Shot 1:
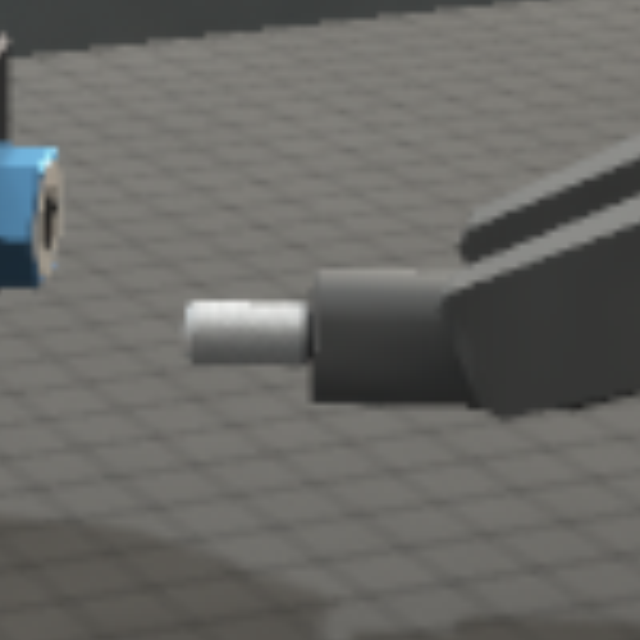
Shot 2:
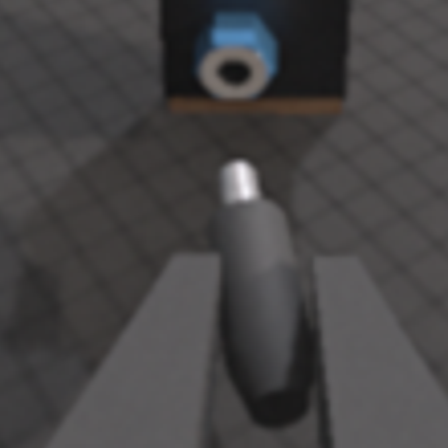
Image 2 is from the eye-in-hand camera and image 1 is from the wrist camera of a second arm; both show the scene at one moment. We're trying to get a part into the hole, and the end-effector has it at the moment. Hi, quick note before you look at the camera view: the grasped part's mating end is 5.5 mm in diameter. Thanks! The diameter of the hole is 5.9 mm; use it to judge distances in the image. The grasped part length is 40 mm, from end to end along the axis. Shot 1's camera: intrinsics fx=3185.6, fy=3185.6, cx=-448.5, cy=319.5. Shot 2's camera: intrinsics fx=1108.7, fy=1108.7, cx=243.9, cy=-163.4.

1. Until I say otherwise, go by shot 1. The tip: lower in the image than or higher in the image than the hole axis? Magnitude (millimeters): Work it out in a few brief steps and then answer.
Tip at (183, 332), hole at (48, 218)
Gap along the axis ≈ 12.0 mm
Pushed straight in, it lands at (48, 321)
Its miss has a component of 102.2 px down in the image
Scale that way ≈ 11.32 px/mm
Offset = 102.2 / 11.32 = 9.0 mm
Answer: Lower, 9.0 mm
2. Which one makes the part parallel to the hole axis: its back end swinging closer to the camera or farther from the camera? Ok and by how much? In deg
Closer, 9°
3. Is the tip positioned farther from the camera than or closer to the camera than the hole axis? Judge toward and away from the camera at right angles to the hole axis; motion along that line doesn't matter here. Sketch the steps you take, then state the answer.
Shot 1: tip at (183, 332), hole at (48, 218)
Shot 2: tip at (235, 173), hole at (234, 72)
Let g be the gap along the axis, d the offset away from shot 1's camera, and s the offset downward in shot 1
s ≈ 9.0 mm
In shot 1 it looks 12.4 mm out along the axis: 0.98 g + 0.2 d = 12.4
In shot 2 it looks 0.9 mm across the axis (right is positive): 0.96 d - 0.27 s = 0.9
Solving: g = 11.9 mm, d = 3.5 mm
Answer: Farther
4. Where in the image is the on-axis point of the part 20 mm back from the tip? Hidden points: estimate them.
(419, 338)
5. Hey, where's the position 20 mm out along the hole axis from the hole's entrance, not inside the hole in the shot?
(279, 234)
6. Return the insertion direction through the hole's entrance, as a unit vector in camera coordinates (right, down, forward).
[-0.94, -0.08, 0.34]
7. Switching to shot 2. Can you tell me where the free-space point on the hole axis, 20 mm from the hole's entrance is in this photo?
(229, 163)
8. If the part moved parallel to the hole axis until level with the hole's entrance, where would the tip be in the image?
(237, 119)
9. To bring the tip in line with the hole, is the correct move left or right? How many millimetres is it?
Left, 0.9 mm
